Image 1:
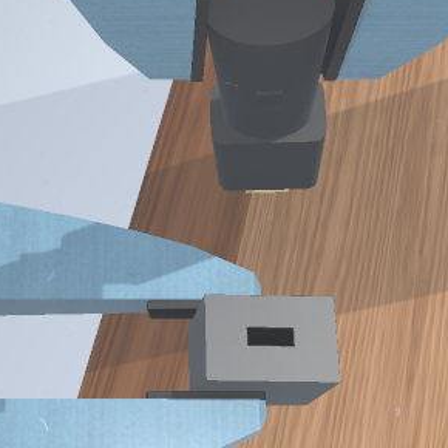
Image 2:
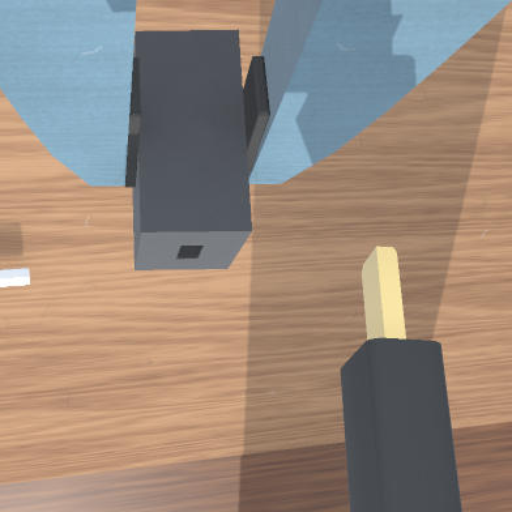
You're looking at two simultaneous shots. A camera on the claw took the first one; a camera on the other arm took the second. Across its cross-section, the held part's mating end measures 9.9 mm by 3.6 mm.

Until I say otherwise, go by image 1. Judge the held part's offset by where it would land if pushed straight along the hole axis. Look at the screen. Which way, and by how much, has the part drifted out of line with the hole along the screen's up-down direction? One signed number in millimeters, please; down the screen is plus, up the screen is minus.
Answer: -34.6 mm

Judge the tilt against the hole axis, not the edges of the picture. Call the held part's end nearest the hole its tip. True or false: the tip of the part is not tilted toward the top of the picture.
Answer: False

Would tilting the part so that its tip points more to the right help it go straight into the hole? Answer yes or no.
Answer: no
